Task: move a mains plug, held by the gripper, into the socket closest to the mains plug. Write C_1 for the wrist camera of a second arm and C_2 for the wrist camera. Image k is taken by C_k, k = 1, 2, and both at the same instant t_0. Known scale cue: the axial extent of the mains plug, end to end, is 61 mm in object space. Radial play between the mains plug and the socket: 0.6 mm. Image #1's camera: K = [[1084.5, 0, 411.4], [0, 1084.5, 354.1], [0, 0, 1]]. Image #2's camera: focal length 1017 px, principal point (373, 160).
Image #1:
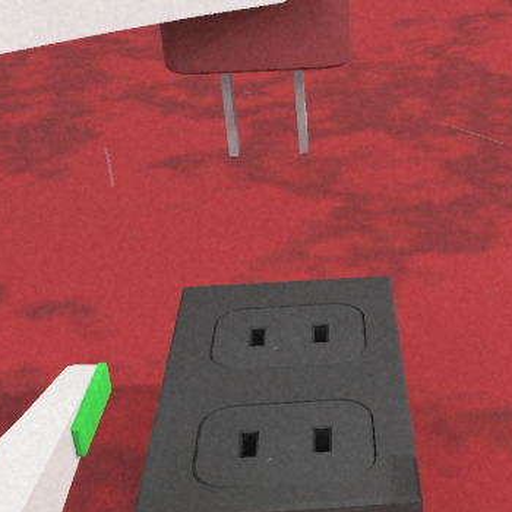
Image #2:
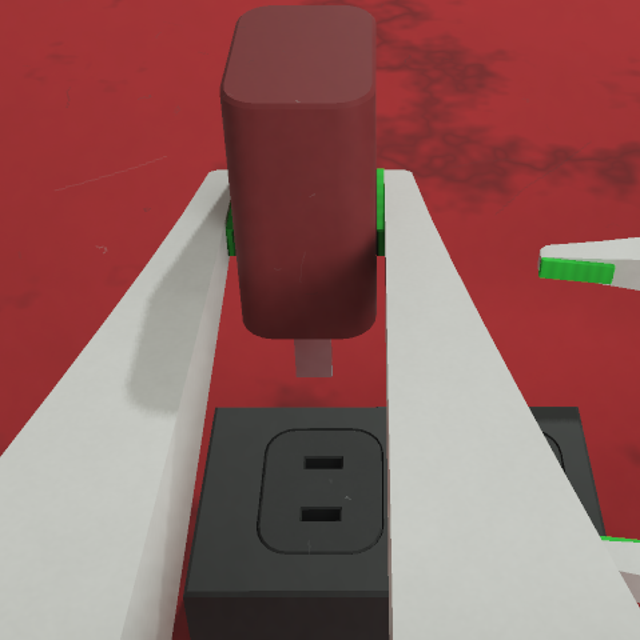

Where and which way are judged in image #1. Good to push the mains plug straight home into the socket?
Yes. It's lined up and straight, so slide it straight in.
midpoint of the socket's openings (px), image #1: (289, 334)
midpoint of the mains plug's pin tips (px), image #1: (269, 150)
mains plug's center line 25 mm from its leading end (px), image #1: (256, 12)
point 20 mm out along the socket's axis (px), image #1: (280, 244)
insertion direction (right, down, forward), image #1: [0.02, 0.86, 0.51]
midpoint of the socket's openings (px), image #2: (322, 487)
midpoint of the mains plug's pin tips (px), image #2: (316, 350)
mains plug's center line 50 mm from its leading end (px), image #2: (305, 115)
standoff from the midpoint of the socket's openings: 38.9 mm
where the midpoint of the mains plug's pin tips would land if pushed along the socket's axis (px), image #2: (322, 489)
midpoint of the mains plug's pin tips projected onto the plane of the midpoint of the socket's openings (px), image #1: (286, 334)
